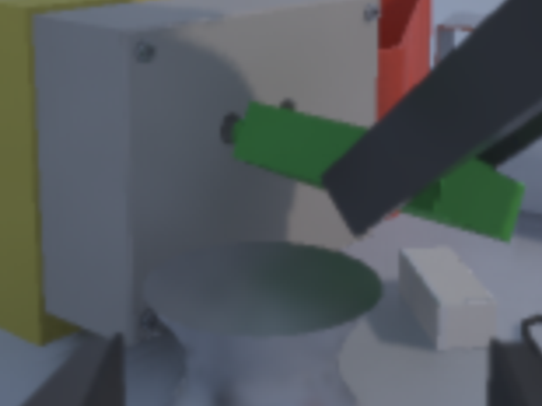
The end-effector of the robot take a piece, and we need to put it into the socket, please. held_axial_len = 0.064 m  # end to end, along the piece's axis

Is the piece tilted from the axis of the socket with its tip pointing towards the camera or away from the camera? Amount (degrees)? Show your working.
If it were straight, the piece would be seen about 51° from end-on
It's seen about 51° from end-on
Its rear end leans 51 - 51 = 0°
So: 0°

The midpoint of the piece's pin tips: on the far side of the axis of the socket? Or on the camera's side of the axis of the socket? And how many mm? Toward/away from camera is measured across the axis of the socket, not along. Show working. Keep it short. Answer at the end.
Tip at (265, 141), socket at (260, 121)
Gap along the axis ≈ 1.6 mm
Pushed straight in, it lands at (260, 140)
Its miss has a component of 4.0 px away from the camera
Scale that way ≈ 2.47 px/mm
Offset = 4.0 / 2.47 = 1.6 mm
So: Far side, 1.6 mm

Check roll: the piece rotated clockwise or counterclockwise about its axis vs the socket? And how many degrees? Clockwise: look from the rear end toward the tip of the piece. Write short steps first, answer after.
Across its tip, its midline runs from (261, 154) to (269, 129)
Matched to the socket, that would run from (264, 154) to (265, 129)
So it's rolled about 25° clockwise
So: Clockwise, 25°

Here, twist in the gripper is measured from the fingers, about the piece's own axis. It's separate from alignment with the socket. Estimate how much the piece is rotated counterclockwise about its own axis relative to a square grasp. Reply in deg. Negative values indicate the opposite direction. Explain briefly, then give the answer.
Across its tip, its midline runs from (261, 154) to (269, 129)
Square in the fingers, that would run from (264, 154) to (265, 129)
So it's rolled about 25° clockwise
So: -25

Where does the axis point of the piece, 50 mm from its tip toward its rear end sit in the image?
(428, 184)

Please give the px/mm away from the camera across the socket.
2.5

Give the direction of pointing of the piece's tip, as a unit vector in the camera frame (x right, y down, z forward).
[-0.79, -0.17, 0.59]

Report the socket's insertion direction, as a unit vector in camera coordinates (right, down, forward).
[-0.79, -0.15, 0.59]

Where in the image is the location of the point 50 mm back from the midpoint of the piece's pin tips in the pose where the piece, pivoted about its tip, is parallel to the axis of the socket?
(429, 180)

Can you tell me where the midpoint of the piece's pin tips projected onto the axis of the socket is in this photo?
(265, 122)
